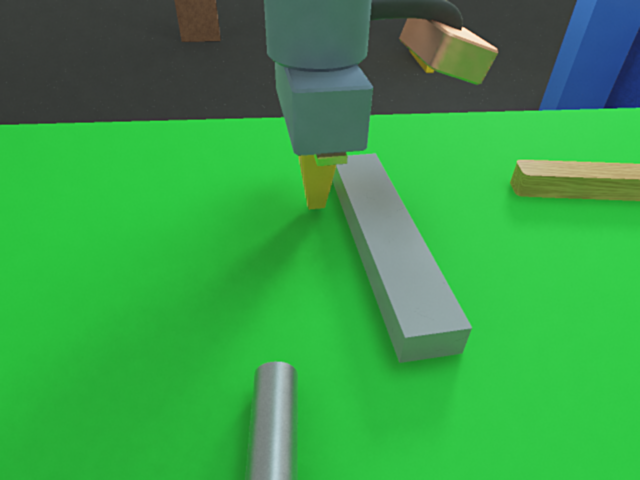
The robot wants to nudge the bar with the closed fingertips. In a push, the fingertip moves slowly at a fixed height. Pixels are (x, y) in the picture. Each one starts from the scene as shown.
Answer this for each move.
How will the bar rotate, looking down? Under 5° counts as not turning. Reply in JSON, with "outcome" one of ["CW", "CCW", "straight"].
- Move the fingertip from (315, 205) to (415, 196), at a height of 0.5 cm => {"outcome": "CW"}
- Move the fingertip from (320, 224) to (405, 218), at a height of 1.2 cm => {"outcome": "CW"}
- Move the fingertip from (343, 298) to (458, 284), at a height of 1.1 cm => {"outcome": "CCW"}
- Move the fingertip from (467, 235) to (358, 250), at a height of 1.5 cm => {"outcome": "CW"}
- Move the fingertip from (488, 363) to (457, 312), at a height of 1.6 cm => {"outcome": "straight"}
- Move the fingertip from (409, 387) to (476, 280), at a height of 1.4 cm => {"outcome": "CCW"}
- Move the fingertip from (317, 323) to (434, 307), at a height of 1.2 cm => {"outcome": "CCW"}
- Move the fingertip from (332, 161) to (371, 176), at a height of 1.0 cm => {"outcome": "CW"}
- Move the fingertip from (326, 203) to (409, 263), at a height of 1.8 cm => {"outcome": "CCW"}
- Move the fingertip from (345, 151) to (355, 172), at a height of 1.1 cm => {"outcome": "straight"}
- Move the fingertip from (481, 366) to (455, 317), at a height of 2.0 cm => {"outcome": "straight"}
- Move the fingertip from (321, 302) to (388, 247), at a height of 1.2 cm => {"outcome": "CCW"}
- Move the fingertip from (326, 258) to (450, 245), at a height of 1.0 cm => {"outcome": "CCW"}
